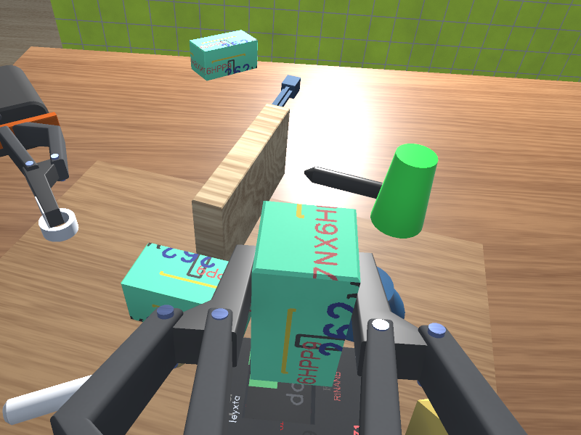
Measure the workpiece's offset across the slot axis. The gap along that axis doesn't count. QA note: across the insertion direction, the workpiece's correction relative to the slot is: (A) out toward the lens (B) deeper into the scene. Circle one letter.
B

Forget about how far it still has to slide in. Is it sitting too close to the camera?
Yes

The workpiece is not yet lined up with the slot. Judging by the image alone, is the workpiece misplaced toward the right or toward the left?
Toward the right
